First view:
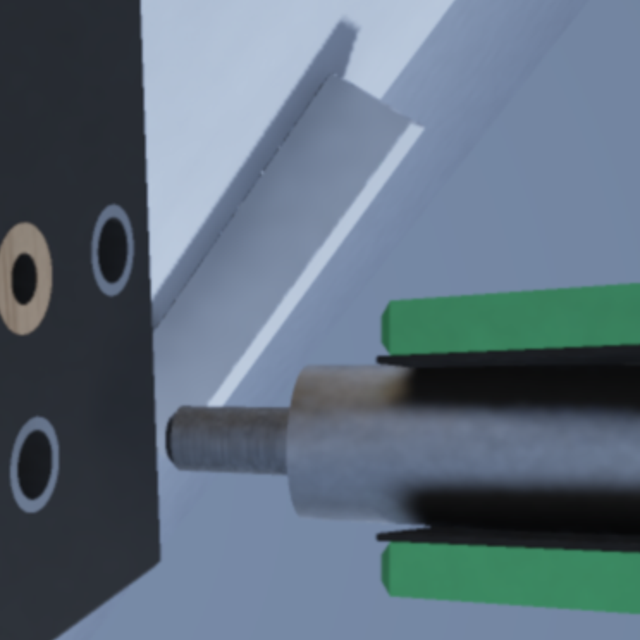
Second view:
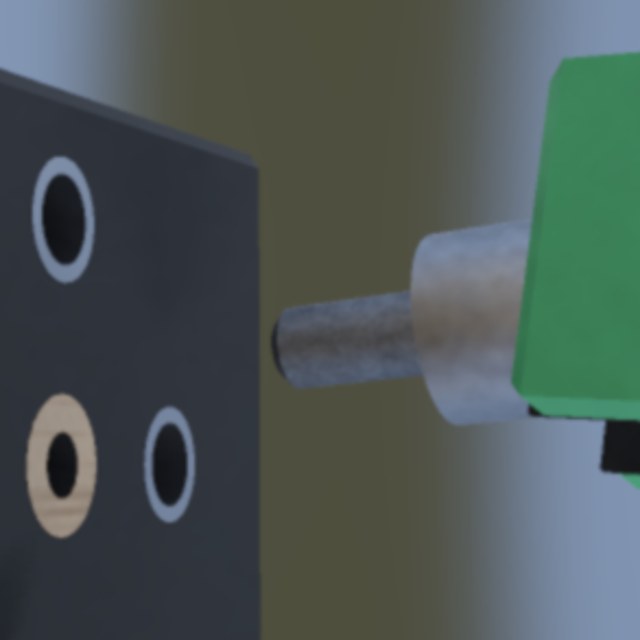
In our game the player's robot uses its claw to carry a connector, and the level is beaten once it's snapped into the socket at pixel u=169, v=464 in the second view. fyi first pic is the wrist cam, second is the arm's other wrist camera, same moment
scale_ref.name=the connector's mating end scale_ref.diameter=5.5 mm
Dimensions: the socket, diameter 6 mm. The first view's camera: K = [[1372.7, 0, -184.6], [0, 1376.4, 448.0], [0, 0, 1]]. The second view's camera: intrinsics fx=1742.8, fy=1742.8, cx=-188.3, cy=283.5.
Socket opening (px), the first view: (34, 464)
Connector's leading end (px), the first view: (172, 438)
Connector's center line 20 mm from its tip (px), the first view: (427, 445)
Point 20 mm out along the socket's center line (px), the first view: (267, 488)
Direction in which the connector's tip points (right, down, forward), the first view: [-0.84, -0.03, 0.55]
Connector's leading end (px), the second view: (283, 349)
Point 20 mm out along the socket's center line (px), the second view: (458, 472)
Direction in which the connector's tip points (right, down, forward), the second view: [-0.78, 0.14, 0.60]
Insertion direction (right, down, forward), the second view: [-0.80, 0.04, 0.60]
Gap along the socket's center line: 9 mm
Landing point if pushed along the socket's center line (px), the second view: (163, 351)
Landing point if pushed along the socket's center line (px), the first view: (79, 430)

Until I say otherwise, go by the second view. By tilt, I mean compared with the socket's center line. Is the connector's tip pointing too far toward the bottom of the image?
Yes

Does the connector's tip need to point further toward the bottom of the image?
No

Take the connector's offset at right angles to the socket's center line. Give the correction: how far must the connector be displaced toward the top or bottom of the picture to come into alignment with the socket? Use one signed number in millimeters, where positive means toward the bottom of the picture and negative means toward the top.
+8 mm

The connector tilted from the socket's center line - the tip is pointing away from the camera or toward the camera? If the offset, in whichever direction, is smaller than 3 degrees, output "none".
none

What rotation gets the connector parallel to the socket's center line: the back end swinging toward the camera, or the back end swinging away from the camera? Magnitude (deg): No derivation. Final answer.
1.3 degrees away

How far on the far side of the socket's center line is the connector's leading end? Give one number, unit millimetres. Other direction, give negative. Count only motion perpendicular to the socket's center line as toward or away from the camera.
-1

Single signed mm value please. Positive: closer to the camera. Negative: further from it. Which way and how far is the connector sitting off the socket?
1

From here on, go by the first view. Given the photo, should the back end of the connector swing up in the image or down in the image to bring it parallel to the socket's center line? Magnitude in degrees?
3.1 degrees down

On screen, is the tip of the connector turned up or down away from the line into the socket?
down
